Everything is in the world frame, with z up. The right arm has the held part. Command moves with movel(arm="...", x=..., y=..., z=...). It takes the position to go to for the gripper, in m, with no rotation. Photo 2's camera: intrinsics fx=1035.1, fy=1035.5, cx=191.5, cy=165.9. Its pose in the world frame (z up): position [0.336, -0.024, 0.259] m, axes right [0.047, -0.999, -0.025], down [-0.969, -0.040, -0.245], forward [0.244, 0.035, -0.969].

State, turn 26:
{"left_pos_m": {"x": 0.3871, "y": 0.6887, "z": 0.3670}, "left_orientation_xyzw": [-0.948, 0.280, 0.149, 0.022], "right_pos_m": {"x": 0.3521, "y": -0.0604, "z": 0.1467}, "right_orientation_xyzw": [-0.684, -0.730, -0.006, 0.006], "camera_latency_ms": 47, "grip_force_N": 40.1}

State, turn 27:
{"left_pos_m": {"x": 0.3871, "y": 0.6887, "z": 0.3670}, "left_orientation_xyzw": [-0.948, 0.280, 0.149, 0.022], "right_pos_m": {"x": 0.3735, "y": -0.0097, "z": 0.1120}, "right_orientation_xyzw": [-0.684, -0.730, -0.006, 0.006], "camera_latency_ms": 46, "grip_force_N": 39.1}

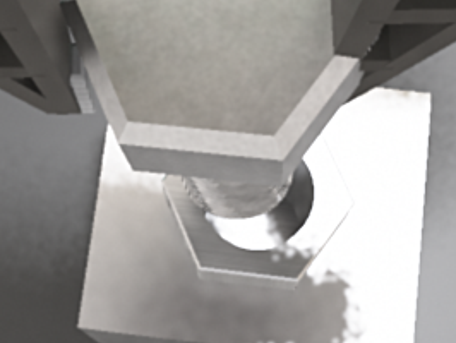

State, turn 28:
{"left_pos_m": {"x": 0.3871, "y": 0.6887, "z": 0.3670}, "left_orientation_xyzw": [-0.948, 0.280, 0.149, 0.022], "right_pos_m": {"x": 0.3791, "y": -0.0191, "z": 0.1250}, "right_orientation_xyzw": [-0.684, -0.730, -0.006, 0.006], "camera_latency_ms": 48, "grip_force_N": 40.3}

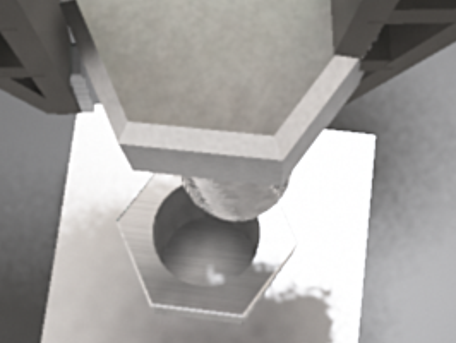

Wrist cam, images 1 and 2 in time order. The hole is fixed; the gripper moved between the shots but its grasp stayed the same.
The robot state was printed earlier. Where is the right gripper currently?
{"x": 0.3791, "y": -0.0191, "z": 0.1250}

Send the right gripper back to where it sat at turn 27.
movel(arm="right", x=0.3735, y=-0.0097, z=0.1120)

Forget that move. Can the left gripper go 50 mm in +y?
movel(arm="left", x=0.3871, y=0.7387, z=0.3670)

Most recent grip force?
40.3 N
